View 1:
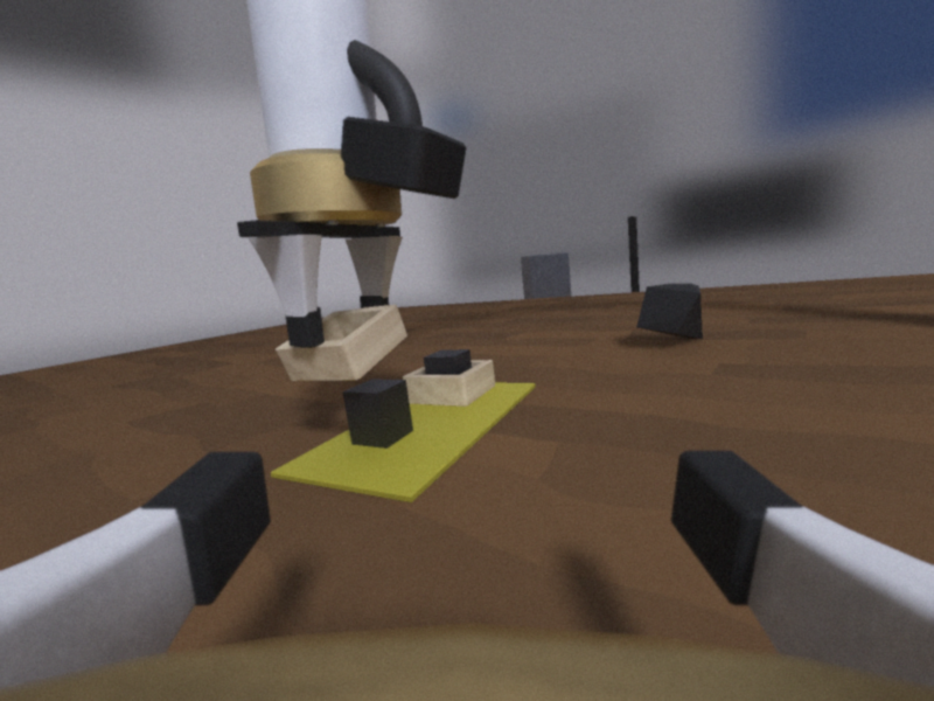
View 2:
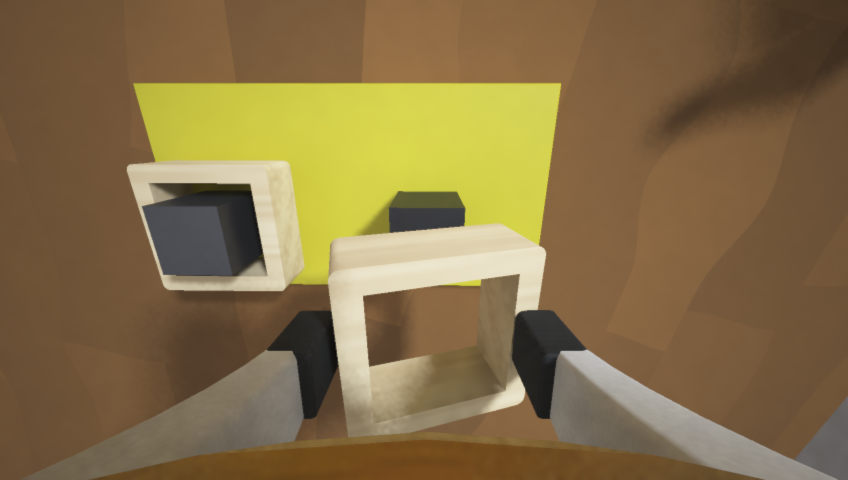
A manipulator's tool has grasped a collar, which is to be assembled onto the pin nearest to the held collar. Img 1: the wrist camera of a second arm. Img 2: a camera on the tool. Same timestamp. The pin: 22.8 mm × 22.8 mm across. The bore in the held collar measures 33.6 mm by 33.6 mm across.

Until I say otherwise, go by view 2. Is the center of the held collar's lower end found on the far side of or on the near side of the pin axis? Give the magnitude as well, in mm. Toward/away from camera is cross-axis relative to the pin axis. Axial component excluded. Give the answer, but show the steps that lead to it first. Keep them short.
View 2: leading end at (423, 307), pin at (426, 243)
View 1: leading end at (351, 357), pin at (374, 385)
Let g be the gap along the axis, d the offset away from view 2's camera, and s the offset to the right in view 2
s ≈ -0.4 mm
In view 2 it looks 17.6 mm out along the axis: 0.34 g + 0.94 d + 0.01 s = 17.6
In view 1 it looks 16.5 mm out along the axis: 0.97 g + 0.16 d - 0.17 s = 16.5
Solving: g = 14.7 mm, d = 13.4 mm
Answer: 13.4 mm to the far side
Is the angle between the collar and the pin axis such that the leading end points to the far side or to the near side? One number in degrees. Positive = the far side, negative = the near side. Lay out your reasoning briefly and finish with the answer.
Leading end at (423, 307)
10 mm back along its center line: (434, 329)
If it were straight, that would be at (423, 329)
The difference has a component of 0.5 px to the far side
At about 3.44 px/mm, that's 0.5 / 3.44 = 0.1 mm
Its rear end leans asin(0.1 / 10) = 1° that way, so its leading end points to the near side
Answer: -1
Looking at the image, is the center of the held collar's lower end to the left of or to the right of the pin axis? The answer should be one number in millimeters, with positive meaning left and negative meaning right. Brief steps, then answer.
Leading end at (423, 307), pin at (426, 243)
Gap along the axis ≈ 14.8 mm
Pushed straight on, it lands at (424, 282)
Its miss has a component of 1.2 px left
Scale that way ≈ 3.16 px/mm
Offset = 1.2 / 3.16 = 0.4 mm
Answer: +0.4
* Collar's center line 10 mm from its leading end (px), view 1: (343, 340)
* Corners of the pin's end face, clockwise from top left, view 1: (342, 391), (371, 379), (406, 379), (378, 393)
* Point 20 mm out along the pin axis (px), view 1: (368, 347)
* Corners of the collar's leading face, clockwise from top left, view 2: (328, 238), (504, 222), (491, 357), (347, 387)
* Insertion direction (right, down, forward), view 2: [0.02, -0.33, 0.94]
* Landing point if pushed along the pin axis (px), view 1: (355, 384)
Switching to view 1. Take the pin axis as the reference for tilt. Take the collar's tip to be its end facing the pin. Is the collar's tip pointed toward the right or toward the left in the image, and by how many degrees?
Toward the right, 12°
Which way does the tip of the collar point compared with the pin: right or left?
Right
